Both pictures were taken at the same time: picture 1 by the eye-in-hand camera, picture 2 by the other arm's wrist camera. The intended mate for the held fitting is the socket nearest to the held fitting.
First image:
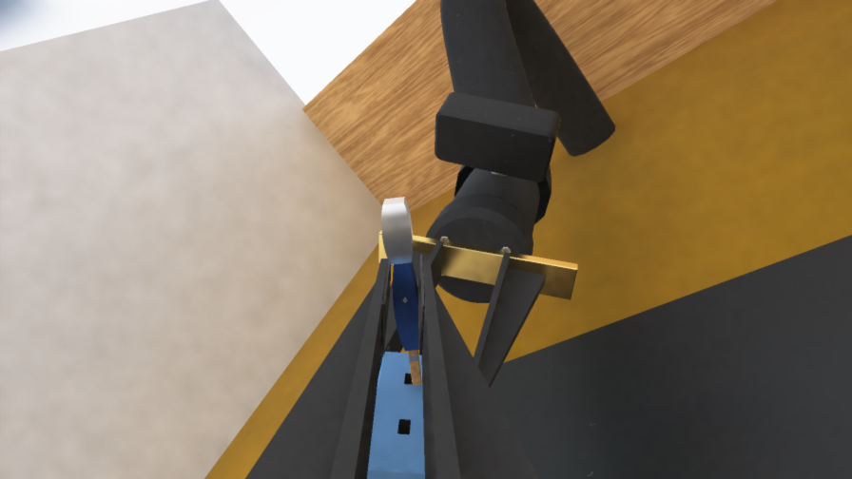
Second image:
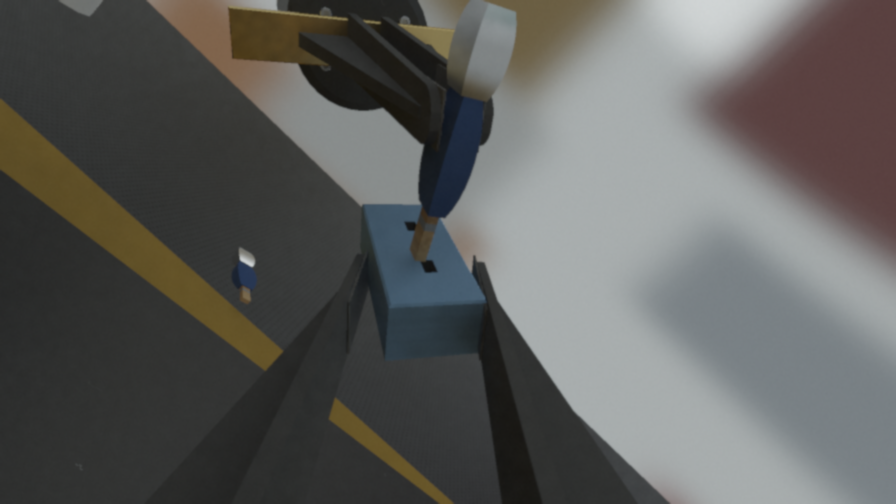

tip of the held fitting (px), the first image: (417, 380)
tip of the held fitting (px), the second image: (417, 255)
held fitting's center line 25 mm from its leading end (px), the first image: (408, 313)

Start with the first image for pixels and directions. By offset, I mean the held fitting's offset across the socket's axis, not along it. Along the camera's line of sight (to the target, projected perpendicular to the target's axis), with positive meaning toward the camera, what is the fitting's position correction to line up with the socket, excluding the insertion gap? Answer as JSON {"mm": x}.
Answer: {"mm": -3}

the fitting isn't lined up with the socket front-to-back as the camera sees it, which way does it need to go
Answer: back, away from the camera
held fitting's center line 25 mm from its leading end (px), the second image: (443, 169)
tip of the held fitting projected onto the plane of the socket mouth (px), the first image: (416, 384)
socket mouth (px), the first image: (409, 378)
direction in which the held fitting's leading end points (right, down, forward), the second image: [-0.28, 0.84, 0.45]
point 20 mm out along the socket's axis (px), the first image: (412, 328)
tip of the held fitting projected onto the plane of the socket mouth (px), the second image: (416, 260)
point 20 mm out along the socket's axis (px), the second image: (437, 197)
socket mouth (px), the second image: (428, 266)
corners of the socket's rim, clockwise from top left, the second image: (419, 260), (432, 260), (438, 272), (424, 272)

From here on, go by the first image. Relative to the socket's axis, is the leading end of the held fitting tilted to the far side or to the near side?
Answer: near side

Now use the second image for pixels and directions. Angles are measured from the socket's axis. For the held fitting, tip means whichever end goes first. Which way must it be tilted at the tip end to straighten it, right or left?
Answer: right
